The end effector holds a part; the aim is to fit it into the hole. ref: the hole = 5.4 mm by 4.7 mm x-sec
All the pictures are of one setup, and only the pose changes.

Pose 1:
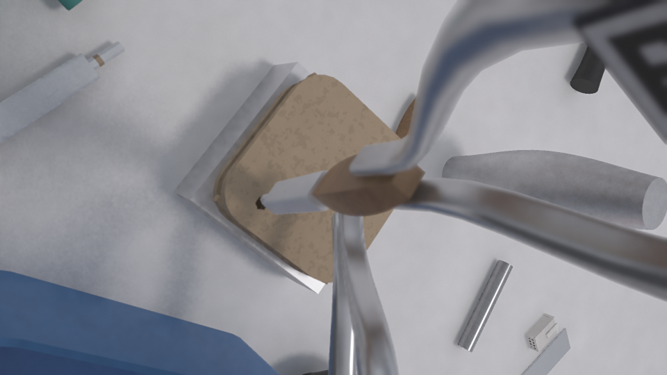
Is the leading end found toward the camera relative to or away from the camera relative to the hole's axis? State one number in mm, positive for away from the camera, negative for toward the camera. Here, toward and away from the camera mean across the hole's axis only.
1.2
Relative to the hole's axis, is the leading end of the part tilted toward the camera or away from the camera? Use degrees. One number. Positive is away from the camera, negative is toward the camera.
0
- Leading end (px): [265, 199]

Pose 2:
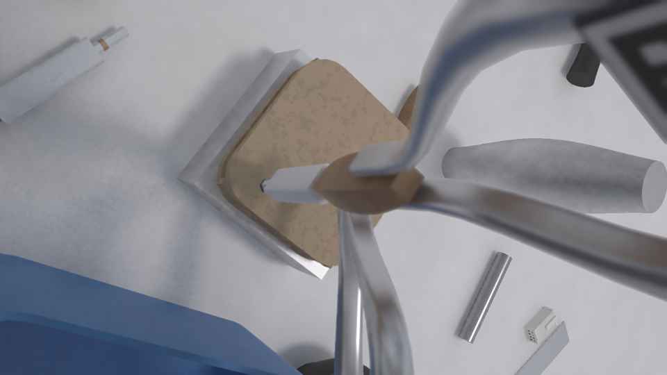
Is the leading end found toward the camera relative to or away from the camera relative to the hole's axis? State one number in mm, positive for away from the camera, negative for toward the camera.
0.2
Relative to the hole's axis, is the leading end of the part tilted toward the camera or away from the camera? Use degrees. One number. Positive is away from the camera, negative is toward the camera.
0
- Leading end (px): [266, 185]

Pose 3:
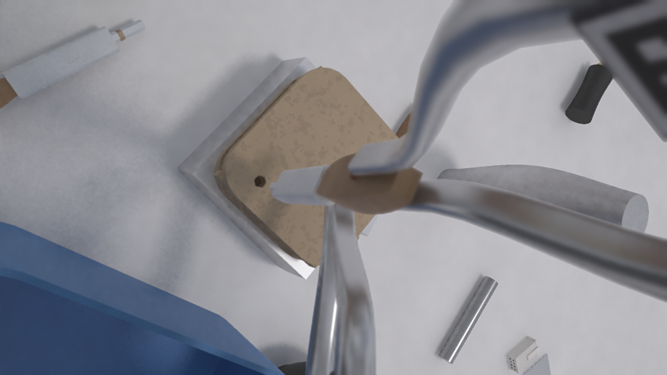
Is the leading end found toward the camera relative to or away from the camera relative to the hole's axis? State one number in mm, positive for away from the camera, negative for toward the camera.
2.8
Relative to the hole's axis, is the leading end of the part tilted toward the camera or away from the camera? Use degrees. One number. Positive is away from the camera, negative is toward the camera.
2
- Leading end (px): [274, 187]

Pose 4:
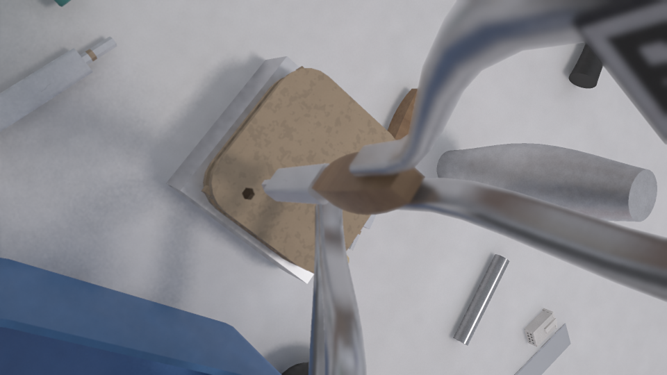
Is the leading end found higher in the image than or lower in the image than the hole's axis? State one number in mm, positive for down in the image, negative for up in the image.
-3.6
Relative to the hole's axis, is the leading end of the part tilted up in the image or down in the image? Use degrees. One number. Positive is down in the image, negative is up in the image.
1
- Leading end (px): [266, 185]

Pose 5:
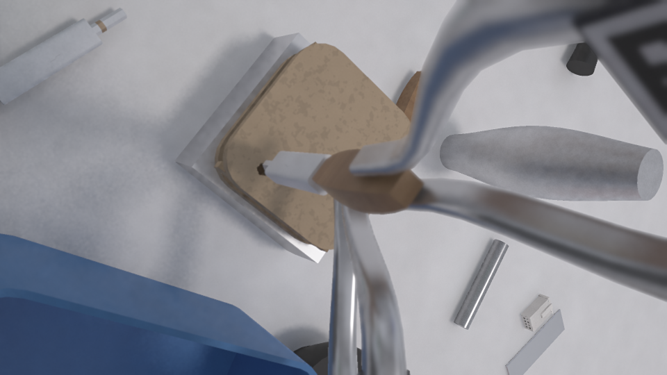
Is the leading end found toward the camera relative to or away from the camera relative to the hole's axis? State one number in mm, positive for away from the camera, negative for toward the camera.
1.4
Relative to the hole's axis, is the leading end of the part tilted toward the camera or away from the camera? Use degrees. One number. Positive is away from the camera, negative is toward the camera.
0
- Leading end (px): [267, 165]

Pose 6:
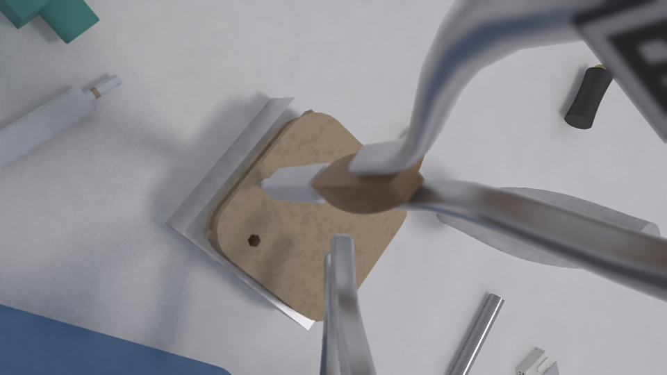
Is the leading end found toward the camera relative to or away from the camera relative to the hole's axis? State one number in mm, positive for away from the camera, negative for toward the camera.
1.3
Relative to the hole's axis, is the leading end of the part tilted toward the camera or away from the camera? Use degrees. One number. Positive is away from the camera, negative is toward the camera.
0
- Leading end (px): [265, 184]

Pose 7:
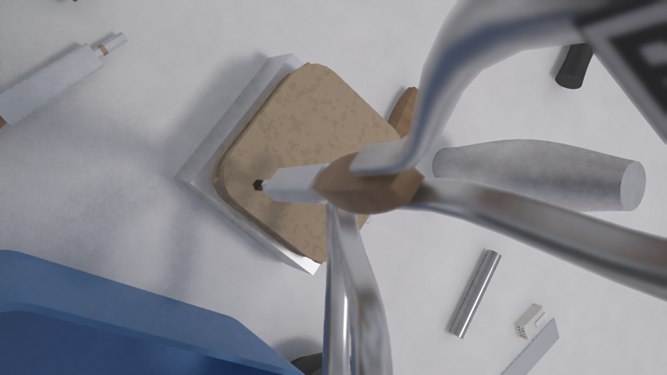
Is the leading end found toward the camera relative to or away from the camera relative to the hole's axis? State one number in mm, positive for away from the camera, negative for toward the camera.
0.0
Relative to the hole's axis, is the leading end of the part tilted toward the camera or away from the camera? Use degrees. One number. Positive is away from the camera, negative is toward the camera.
0
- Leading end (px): [266, 185]
